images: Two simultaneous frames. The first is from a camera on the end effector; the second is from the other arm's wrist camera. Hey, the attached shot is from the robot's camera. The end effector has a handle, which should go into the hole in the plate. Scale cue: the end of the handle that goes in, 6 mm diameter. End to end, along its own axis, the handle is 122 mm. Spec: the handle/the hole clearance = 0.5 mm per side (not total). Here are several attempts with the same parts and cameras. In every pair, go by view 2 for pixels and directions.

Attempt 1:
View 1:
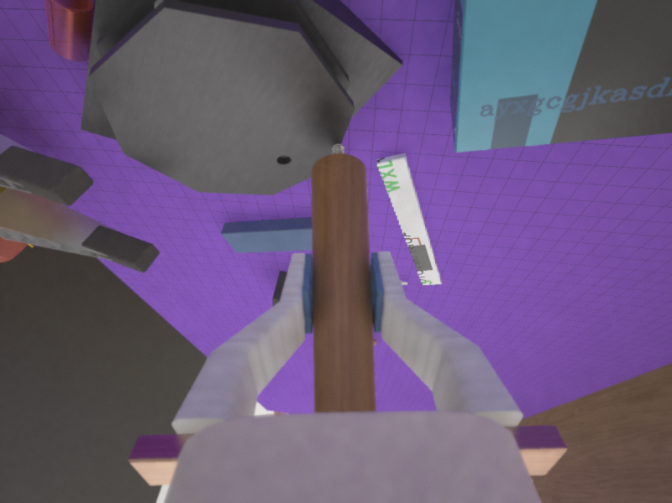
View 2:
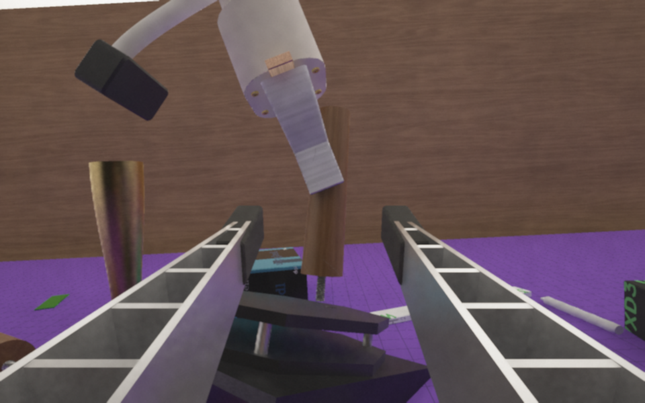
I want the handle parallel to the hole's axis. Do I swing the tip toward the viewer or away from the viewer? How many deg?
6 deg toward
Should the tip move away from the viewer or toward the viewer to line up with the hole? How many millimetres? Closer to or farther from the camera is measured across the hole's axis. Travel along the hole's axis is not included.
28.3 mm toward
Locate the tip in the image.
(319, 300)
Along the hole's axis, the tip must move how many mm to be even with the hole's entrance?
0.9 mm

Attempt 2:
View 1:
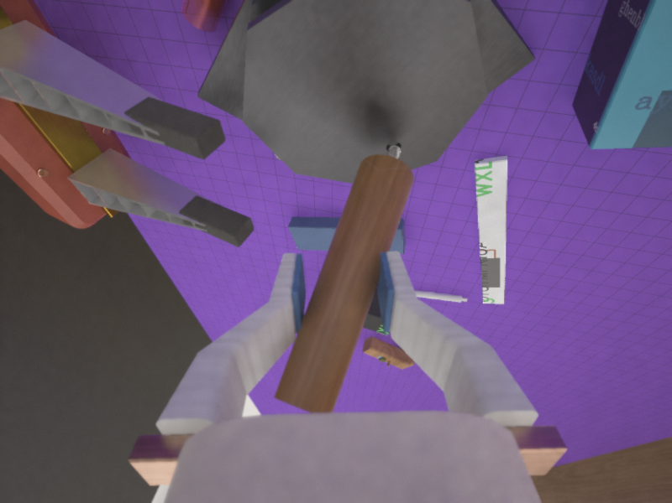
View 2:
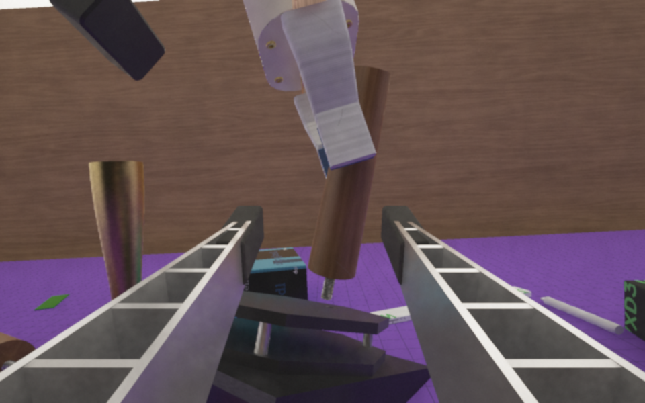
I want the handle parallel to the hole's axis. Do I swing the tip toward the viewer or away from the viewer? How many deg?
20 deg toward
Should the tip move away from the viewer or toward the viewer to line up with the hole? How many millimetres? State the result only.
0.3 mm away
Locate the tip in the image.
(326, 297)
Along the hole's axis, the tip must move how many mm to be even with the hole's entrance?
4.5 mm

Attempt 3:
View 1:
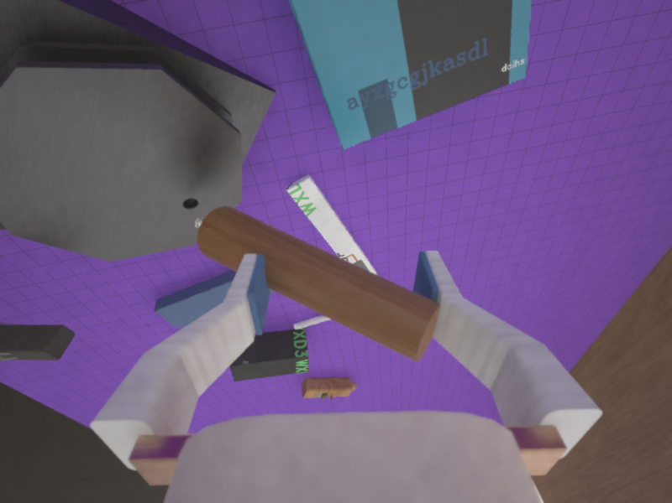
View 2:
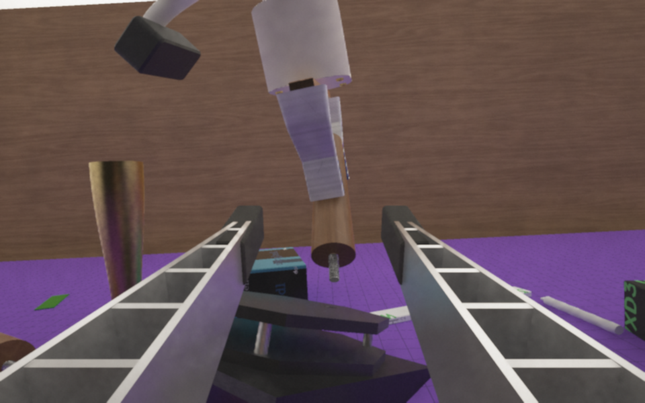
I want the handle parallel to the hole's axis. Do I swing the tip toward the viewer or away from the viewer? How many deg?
31 deg away
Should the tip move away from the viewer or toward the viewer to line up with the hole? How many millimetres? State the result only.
1.6 mm toward
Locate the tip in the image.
(334, 280)
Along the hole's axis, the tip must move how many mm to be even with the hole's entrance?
14.8 mm

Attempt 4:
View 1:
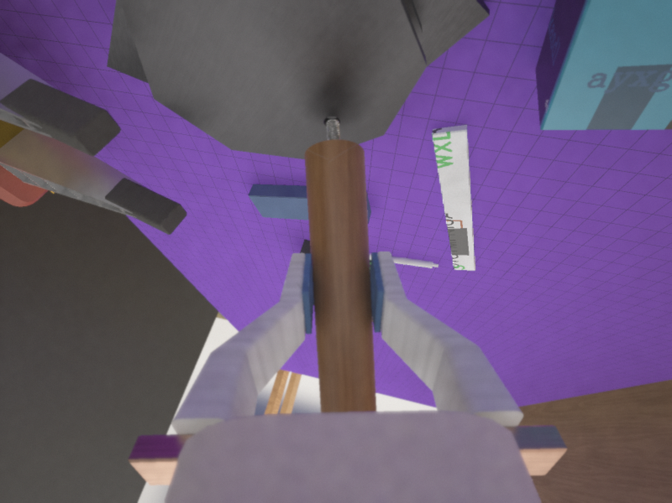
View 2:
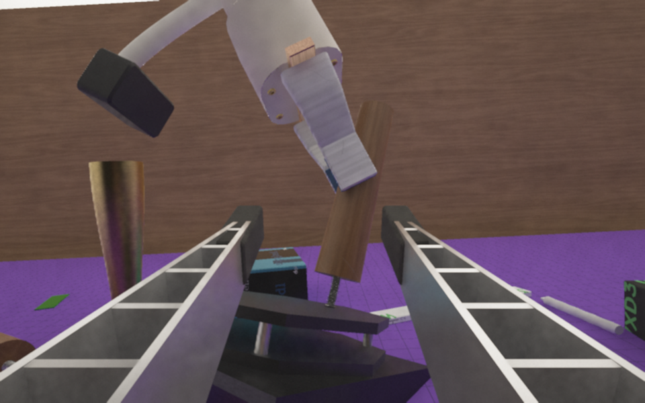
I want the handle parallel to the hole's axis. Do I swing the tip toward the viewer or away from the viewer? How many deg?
2 deg away
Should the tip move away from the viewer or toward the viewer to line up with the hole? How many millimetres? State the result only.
0.4 mm toward
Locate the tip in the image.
(330, 306)
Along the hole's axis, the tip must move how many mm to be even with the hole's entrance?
0.4 mm

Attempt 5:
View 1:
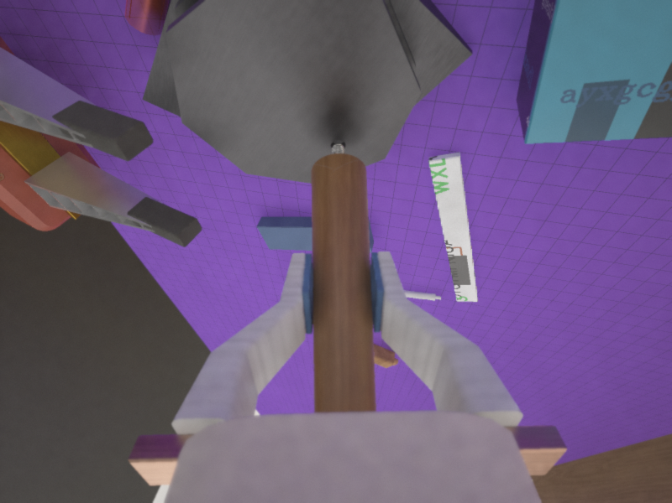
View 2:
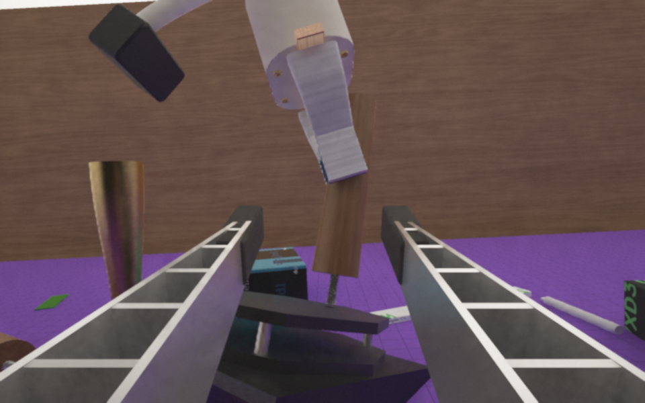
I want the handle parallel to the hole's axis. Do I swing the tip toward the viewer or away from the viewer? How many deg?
0 deg
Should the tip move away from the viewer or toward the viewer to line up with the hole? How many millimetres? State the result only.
0.0 mm
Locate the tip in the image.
(330, 304)
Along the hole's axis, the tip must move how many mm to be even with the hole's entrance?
1.5 mm

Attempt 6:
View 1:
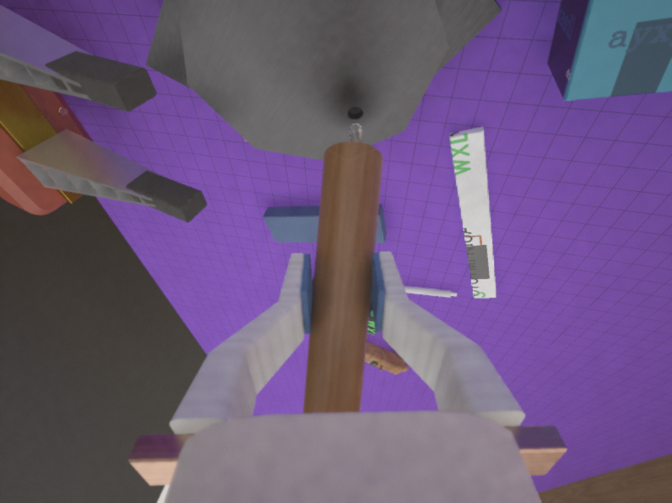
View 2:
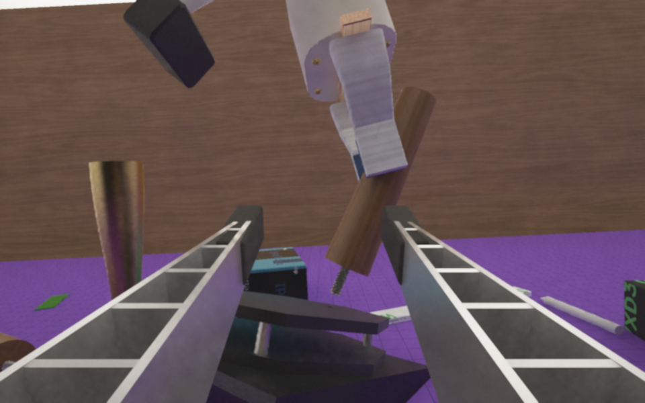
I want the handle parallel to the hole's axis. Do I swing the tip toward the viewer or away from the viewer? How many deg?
6 deg toward
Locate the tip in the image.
(334, 293)
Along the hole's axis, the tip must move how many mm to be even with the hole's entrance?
7.4 mm
